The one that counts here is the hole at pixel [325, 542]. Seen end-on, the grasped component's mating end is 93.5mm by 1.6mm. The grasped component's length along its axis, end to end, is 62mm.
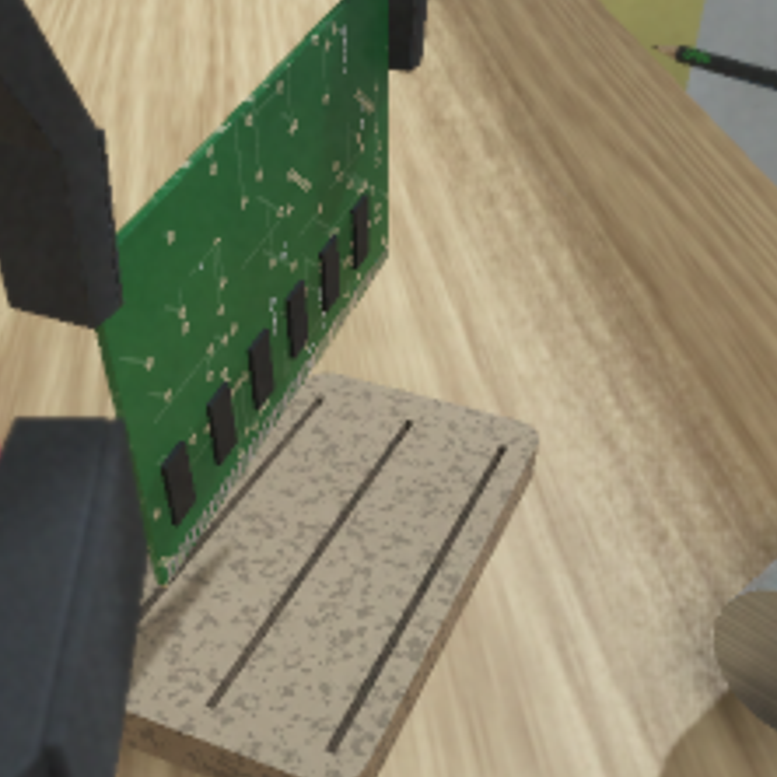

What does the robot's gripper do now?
Swing the grasped component's top 3 deg to the right and 9 deg away from the viewer, pivoting on its lower end. Move the grasped component 7.1 mm to the right and 4.1 mm toward the viewer. Then slide it straight in.
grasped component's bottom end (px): x=288, y=399
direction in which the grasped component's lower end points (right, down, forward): [0.03, 0.68, 0.74]
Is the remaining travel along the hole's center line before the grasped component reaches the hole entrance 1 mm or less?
no
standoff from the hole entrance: 31.3 mm
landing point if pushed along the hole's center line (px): x=289, y=529
